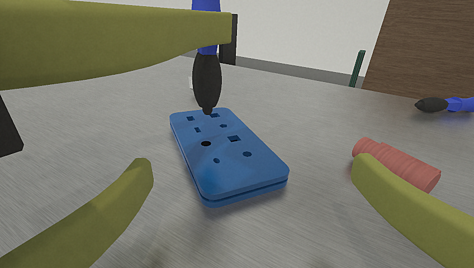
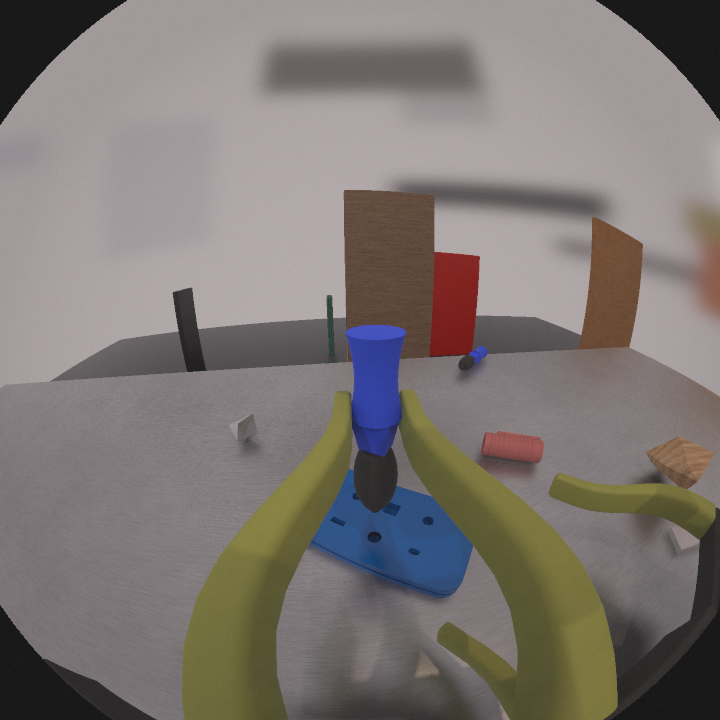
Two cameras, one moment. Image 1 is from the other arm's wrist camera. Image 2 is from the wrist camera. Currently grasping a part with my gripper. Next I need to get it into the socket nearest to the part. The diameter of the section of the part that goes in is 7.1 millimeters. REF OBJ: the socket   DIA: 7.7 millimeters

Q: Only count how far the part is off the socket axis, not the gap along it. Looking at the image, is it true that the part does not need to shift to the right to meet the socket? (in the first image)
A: Yes
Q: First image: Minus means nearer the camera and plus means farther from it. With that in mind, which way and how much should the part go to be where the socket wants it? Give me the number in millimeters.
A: -1.6 mm
